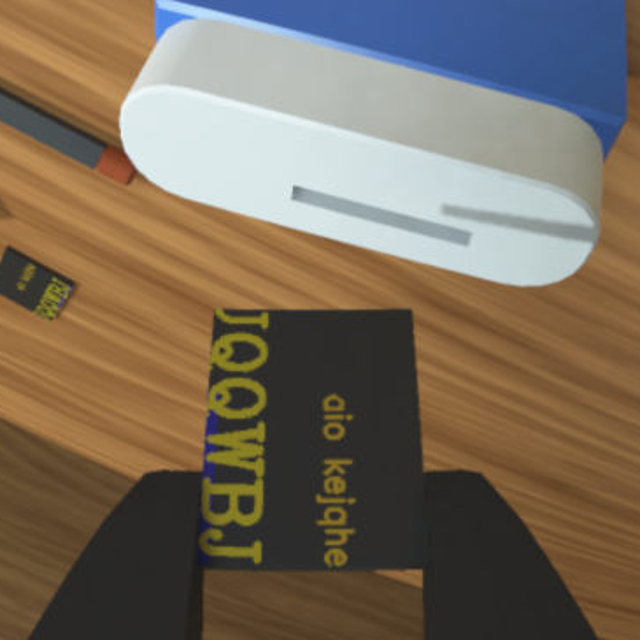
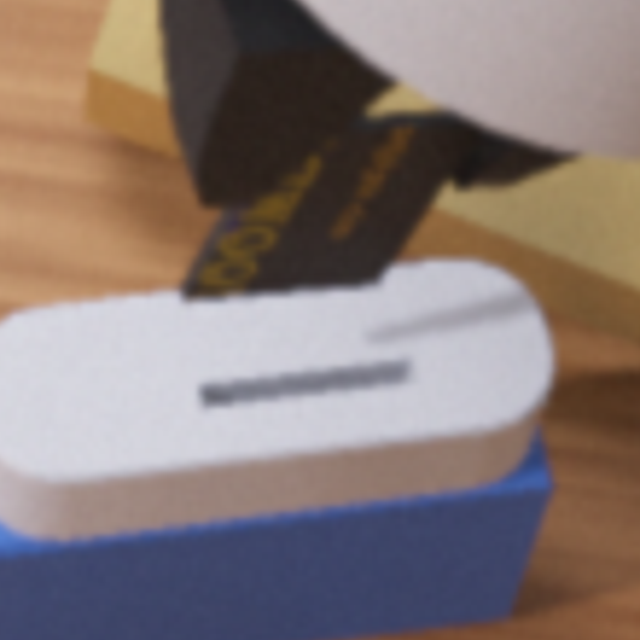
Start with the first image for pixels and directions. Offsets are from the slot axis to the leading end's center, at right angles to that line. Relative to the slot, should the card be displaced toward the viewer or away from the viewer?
Away from the viewer
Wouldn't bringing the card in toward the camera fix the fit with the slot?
No
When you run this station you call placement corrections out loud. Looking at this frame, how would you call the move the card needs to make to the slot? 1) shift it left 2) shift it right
2
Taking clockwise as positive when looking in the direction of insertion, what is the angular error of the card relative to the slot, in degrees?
-6°
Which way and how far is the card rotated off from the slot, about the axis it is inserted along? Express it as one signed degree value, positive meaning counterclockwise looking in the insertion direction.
+6°
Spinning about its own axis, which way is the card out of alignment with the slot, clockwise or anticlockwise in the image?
It's out anticlockwise.
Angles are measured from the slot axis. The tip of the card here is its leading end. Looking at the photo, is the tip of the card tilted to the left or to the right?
To the left.
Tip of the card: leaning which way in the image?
Left
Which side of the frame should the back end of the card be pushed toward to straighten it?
Left
